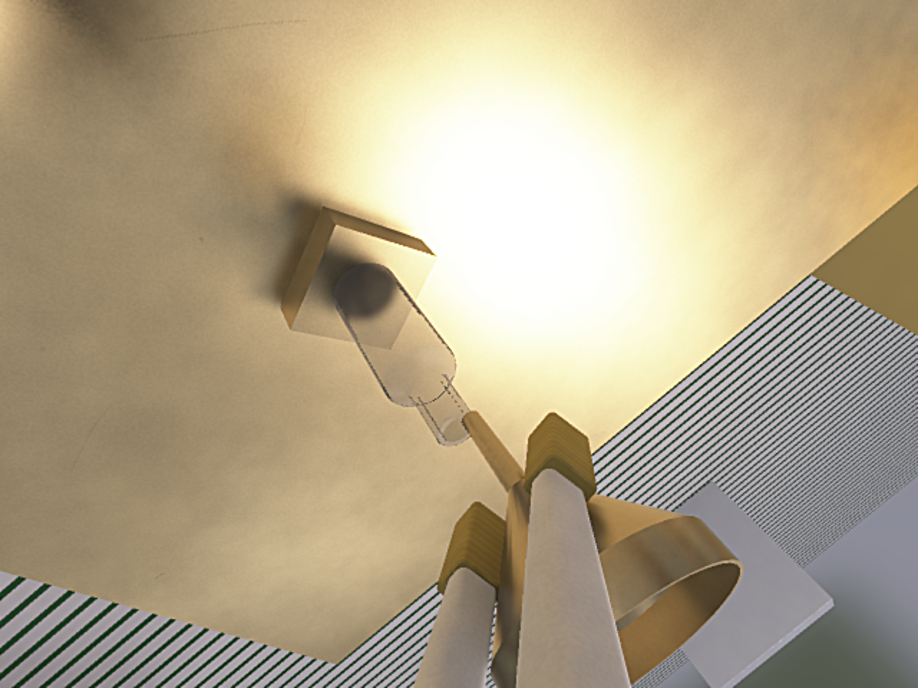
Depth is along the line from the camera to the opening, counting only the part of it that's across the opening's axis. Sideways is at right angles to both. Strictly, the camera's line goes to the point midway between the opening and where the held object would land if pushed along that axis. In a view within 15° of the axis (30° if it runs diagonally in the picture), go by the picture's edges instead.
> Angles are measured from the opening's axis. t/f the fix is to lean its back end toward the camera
true
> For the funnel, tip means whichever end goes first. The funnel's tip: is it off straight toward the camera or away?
Toward, by 5°.
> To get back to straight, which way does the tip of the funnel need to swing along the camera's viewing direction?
Away from the camera
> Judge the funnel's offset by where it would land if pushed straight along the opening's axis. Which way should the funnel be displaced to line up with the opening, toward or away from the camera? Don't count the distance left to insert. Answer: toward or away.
away
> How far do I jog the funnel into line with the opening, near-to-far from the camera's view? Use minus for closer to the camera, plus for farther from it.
+2.7 mm
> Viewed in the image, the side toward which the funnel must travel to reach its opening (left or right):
Left
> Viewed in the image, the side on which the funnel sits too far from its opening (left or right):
Right
